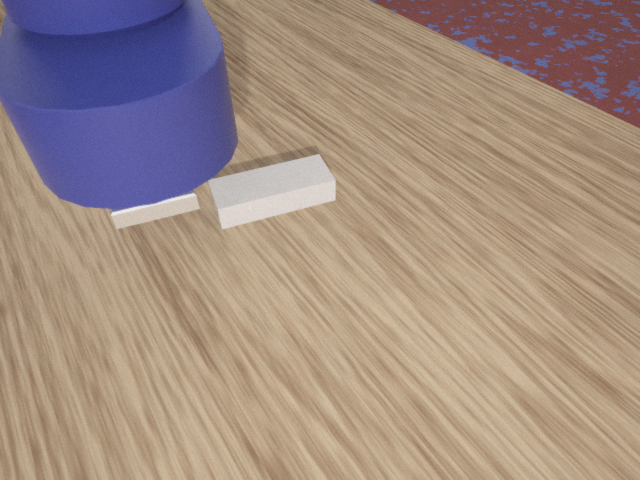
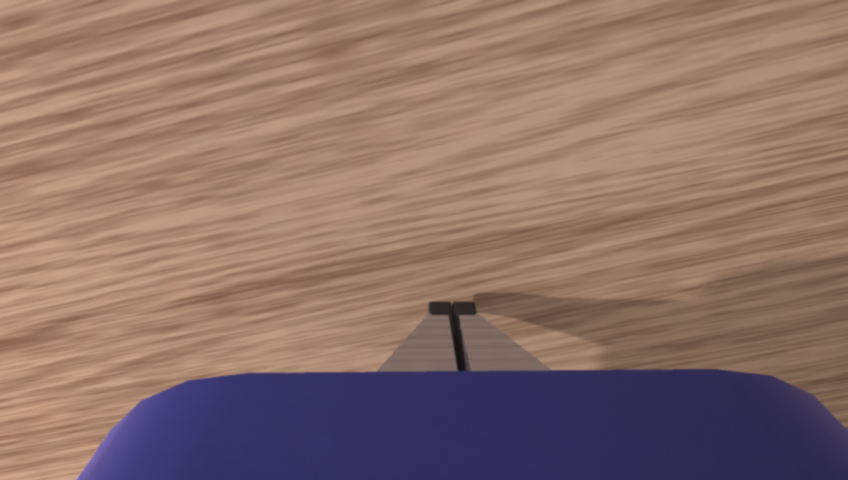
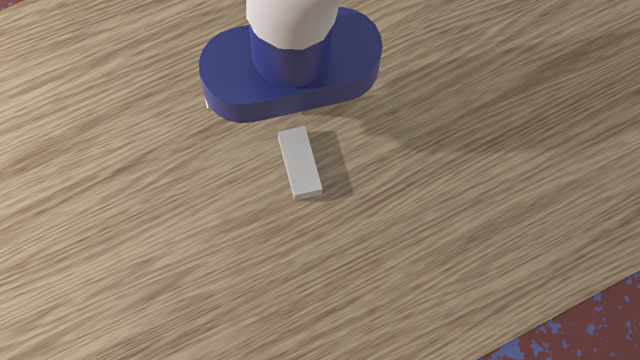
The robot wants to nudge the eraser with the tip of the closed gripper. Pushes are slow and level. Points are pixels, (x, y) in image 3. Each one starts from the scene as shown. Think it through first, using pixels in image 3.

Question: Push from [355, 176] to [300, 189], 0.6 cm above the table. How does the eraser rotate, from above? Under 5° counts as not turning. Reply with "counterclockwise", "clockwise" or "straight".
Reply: Center of mass: [299, 163]
Looking along the push, its line passes 2.1 cm left of the center of mass.
Pushing on the left turns it clockwise.
Answer: clockwise

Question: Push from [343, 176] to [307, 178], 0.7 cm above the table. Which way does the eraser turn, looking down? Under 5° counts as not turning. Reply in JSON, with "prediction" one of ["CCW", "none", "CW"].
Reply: Center of mass: [299, 163]
Looking along the push, its line passes 1.3 cm left of the center of mass.
Pushing on the left turns it clockwise.
Answer: {"prediction": "CW"}

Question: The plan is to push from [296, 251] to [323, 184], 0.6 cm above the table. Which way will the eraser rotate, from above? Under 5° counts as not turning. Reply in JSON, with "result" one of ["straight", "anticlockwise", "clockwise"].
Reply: Center of mass: [299, 163]
Looking along the push, its line passes 2.2 cm right of the center of mass.
Pushing on the right turns it counterclockwise.
Answer: {"result": "anticlockwise"}

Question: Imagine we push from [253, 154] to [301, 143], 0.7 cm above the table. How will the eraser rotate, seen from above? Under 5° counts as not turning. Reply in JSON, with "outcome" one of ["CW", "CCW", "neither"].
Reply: Center of mass: [299, 163]
Looking along the push, its line passes 1.5 cm left of the center of mass.
Pushing on the left turns it clockwise.
Answer: {"outcome": "CW"}

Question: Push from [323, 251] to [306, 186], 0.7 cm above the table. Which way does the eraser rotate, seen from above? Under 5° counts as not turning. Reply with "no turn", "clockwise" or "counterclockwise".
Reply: Center of mass: [299, 163]
The line of the push goes through the center of mass.
That leaves almost no lever to turn it.
Answer: no turn

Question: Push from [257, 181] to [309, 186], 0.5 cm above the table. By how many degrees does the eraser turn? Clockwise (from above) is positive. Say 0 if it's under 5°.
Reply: Center of mass: [299, 163]
Looking along the push, its line passes 1.8 cm right of the center of mass.
Pushing on the right turns it counterclockwise.
Answer: -36
